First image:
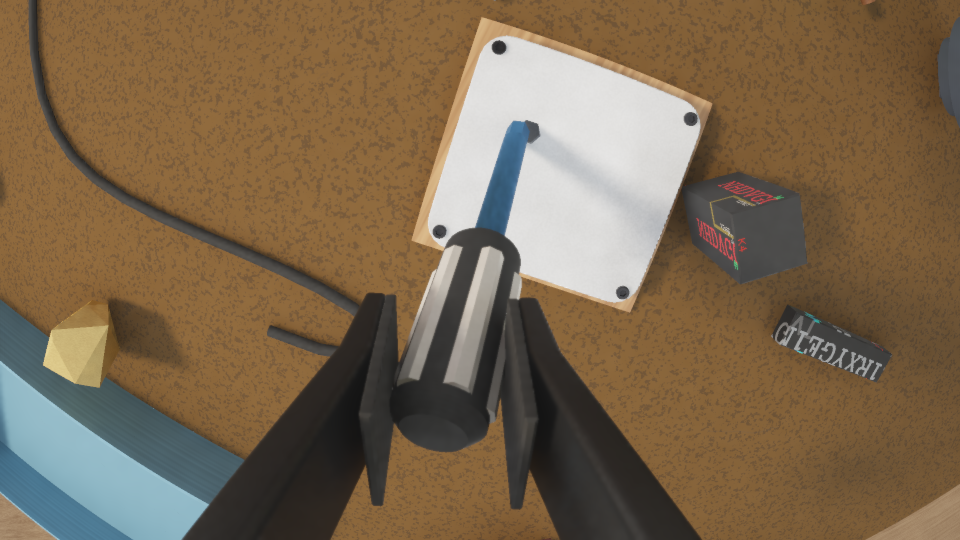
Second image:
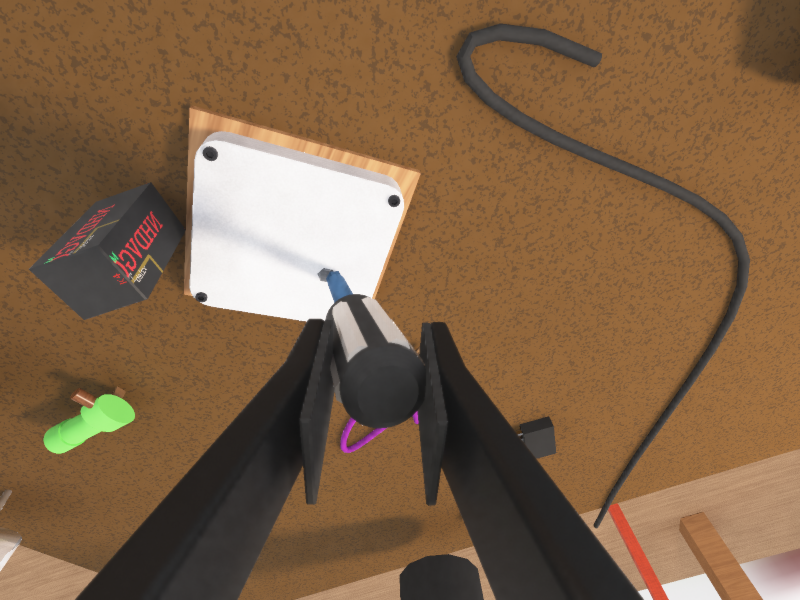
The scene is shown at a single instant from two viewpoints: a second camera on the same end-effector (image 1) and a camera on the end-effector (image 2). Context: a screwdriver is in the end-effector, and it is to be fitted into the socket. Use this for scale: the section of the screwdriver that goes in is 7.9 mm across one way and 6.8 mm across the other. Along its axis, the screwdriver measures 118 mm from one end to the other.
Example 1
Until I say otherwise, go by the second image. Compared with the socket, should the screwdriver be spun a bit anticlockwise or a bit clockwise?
clockwise
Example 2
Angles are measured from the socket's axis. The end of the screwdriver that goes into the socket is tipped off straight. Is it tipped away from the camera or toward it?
away
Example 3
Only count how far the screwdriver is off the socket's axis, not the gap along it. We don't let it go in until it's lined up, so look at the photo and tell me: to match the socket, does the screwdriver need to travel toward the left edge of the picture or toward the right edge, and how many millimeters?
Toward the left edge, 4 mm
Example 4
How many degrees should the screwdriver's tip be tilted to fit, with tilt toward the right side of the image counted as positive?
5°
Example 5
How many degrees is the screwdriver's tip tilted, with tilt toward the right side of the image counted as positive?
-5°
